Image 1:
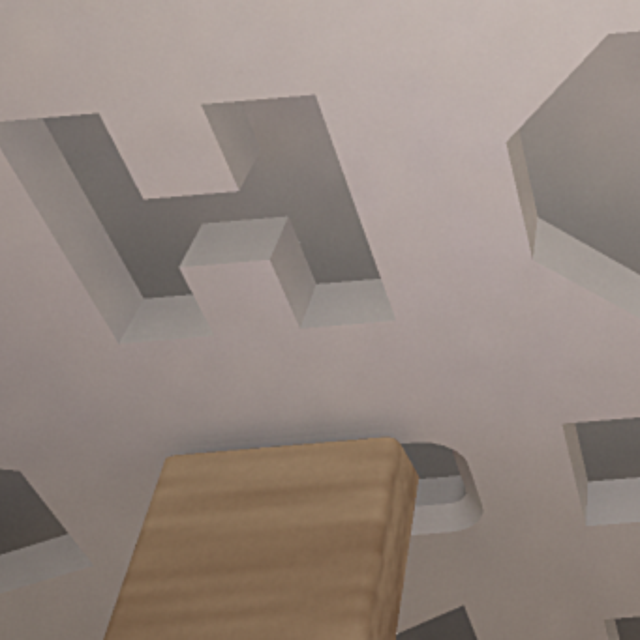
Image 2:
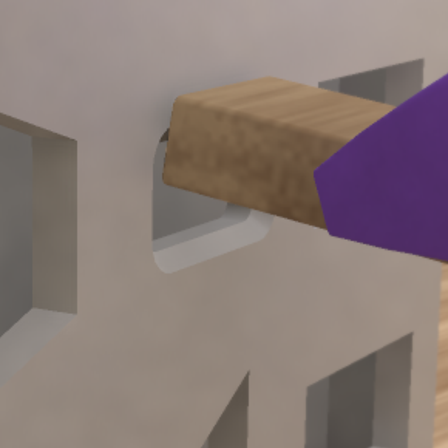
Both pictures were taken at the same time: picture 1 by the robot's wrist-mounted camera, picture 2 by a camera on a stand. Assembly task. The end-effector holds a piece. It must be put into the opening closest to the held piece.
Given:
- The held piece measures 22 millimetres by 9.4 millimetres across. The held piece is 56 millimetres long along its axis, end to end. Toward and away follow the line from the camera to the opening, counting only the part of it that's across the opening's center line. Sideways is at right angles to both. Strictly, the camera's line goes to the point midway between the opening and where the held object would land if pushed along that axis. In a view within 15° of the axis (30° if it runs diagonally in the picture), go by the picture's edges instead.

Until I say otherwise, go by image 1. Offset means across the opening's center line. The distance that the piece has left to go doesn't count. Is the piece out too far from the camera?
No
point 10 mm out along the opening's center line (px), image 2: x=302, y=194
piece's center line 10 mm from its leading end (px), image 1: x=269, y=577
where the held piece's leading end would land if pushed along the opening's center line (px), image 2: x=211, y=127
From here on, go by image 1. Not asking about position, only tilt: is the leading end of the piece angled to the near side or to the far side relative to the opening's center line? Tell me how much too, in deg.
near side, 7.8 deg
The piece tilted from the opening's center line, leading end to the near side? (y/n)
yes
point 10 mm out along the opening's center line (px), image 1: x=309, y=596
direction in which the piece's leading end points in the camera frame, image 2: [-0.82, -0.27, 0.50]
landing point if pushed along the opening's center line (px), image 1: x=298, y=460
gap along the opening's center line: 1 mm
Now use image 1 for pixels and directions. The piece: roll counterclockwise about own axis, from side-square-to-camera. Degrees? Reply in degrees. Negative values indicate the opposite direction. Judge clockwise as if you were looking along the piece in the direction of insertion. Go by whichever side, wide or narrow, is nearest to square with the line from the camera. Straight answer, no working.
+24.7
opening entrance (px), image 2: x=218, y=186
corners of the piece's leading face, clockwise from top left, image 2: x=173, y=96, x=272, y=74, x=258, y=157, x=159, y=186
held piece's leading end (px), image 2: x=218, y=128
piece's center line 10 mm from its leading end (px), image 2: x=302, y=150
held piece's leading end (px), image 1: x=295, y=468
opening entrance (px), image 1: x=336, y=497
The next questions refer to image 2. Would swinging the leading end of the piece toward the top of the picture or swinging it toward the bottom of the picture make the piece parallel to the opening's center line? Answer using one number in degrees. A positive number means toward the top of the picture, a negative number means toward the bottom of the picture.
-8.6
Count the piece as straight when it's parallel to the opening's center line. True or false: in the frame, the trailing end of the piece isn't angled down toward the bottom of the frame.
False
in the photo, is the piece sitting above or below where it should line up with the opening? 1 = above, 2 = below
1
